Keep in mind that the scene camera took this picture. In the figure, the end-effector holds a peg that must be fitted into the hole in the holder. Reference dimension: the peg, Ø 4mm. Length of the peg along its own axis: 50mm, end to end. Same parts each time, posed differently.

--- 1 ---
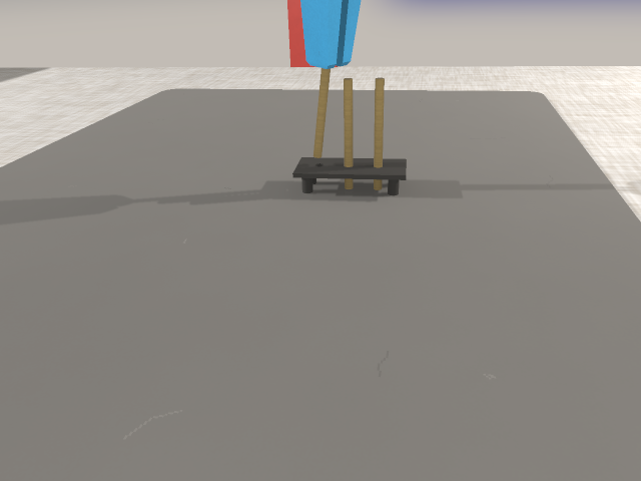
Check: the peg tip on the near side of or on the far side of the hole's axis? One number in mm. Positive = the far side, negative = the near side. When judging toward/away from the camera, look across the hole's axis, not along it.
1
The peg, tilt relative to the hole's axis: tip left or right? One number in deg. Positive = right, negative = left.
-7
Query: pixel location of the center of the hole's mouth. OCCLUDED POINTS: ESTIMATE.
(319, 165)
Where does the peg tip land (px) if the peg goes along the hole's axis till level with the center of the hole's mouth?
(317, 164)

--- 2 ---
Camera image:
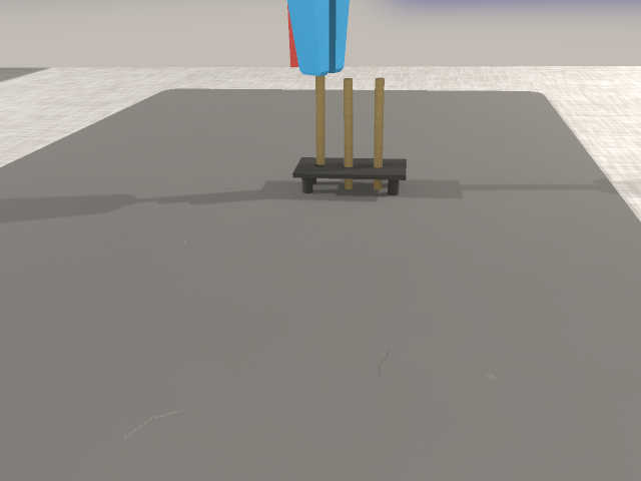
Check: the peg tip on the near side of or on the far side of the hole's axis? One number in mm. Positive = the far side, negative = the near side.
1
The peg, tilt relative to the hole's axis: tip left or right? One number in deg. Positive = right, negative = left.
-1
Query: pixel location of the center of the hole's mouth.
(319, 165)
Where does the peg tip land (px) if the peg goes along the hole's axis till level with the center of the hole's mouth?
(320, 164)

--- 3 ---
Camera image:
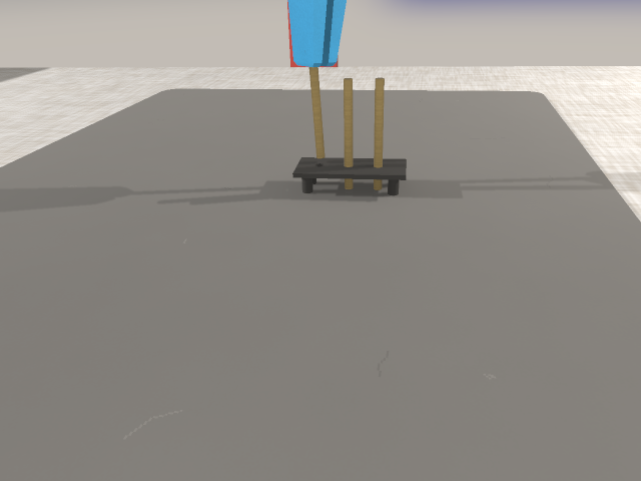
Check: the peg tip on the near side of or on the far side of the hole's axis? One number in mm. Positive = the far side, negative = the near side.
4
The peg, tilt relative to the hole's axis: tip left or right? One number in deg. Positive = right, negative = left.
3
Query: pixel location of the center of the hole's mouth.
(319, 165)
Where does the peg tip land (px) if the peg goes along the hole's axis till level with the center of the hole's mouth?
(320, 162)

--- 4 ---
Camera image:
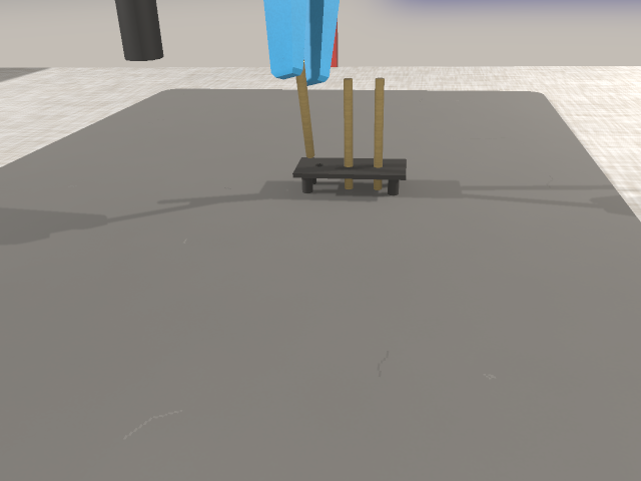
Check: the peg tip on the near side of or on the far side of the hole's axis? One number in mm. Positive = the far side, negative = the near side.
-4
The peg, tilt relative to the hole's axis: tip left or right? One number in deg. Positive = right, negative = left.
3
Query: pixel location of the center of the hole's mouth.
(319, 165)
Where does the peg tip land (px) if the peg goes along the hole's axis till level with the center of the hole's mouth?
(310, 168)

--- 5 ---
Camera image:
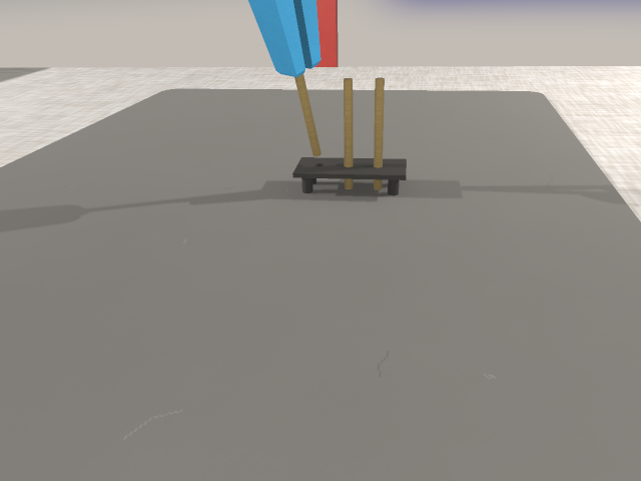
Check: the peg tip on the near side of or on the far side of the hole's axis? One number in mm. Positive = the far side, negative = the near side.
1
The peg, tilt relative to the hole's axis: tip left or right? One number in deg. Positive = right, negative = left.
10
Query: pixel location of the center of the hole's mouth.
(319, 165)
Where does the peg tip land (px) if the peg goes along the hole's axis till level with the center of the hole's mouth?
(317, 164)

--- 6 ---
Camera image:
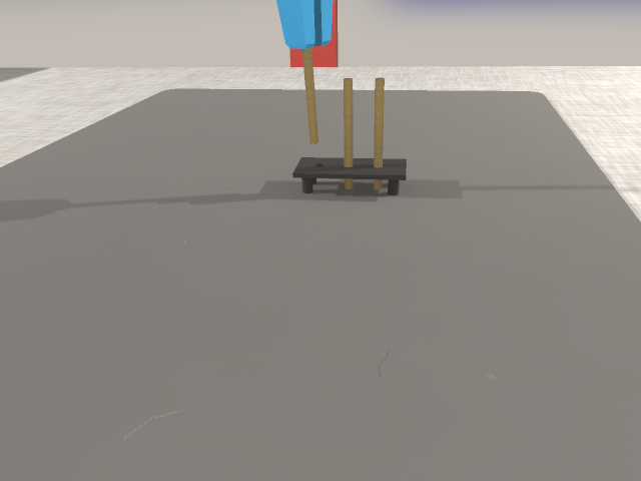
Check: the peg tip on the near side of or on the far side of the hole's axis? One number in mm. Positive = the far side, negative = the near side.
-2
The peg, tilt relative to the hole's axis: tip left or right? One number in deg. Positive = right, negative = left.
2
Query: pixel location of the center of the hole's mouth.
(319, 165)
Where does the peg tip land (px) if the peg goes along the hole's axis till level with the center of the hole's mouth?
(315, 166)

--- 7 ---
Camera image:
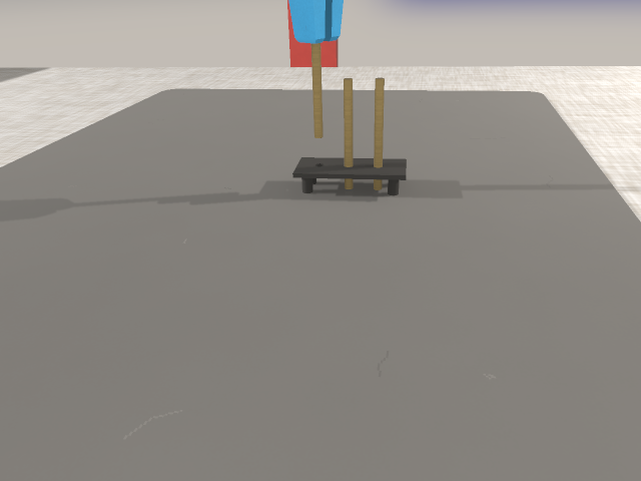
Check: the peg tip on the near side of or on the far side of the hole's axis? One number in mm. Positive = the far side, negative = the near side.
0
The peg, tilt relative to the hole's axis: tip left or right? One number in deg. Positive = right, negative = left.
0
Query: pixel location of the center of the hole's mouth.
(319, 165)
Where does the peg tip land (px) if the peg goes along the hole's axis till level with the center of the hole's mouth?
(319, 165)

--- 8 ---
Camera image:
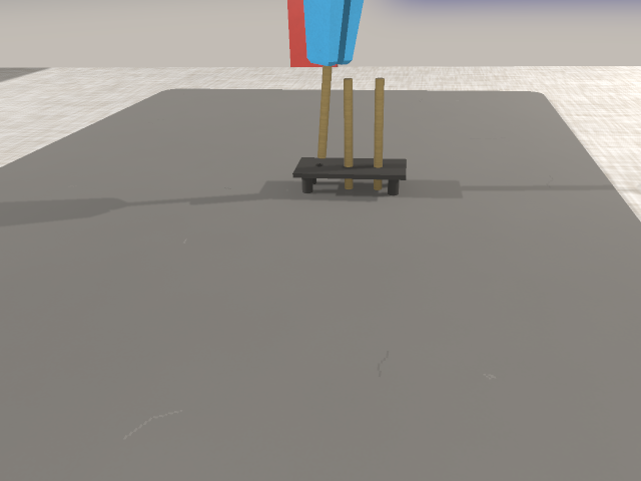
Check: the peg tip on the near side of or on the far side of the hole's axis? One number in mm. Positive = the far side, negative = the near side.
-3
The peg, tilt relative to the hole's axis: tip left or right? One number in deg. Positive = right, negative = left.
-5
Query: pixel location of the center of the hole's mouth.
(319, 165)
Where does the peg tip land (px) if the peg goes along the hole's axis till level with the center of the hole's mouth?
(322, 167)
